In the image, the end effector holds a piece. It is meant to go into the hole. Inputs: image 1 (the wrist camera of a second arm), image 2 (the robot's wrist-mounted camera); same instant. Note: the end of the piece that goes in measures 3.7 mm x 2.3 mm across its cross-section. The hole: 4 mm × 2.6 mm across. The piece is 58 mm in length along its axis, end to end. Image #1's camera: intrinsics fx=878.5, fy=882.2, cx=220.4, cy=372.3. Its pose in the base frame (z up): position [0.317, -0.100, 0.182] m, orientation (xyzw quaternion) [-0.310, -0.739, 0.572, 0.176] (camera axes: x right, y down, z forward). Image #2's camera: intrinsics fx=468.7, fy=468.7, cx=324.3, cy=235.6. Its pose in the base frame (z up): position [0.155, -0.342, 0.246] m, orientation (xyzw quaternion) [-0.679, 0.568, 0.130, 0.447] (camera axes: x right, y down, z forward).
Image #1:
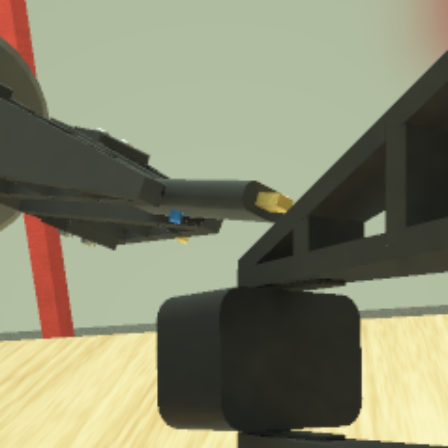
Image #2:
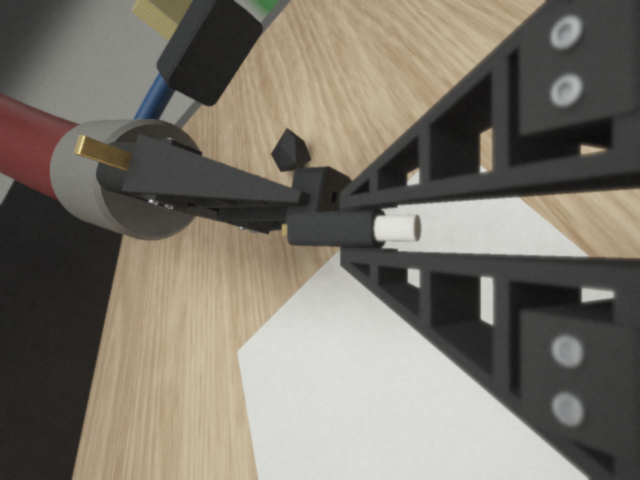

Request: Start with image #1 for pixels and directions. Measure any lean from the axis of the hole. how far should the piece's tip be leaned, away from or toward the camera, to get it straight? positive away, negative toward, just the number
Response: +3°

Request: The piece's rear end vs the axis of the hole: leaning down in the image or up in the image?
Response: Up

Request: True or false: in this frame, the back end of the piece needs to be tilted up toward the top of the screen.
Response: False

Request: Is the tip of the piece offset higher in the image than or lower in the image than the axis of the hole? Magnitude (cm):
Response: Higher, 2.3 cm

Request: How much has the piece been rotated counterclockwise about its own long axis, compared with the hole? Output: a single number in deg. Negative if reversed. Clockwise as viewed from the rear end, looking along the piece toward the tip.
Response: +13

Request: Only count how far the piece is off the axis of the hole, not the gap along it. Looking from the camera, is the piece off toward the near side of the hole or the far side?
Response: Far side

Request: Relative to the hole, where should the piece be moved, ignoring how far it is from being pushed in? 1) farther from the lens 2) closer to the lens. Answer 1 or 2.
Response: 2
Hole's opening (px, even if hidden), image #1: (210, 353)
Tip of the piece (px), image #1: (285, 203)
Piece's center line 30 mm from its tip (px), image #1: (185, 198)
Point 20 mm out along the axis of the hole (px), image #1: (140, 359)
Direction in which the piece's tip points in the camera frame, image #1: [0.62, 0.18, -0.77]
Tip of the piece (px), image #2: (284, 230)
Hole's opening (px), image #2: (334, 196)
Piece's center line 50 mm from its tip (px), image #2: (392, 228)
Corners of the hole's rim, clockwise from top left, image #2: (333, 191), (337, 192), (335, 202), (331, 200)
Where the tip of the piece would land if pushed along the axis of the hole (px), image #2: (278, 229)
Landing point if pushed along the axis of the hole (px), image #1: (296, 199)

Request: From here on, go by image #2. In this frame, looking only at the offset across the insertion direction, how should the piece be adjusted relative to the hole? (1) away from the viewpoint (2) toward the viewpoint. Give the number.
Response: 1
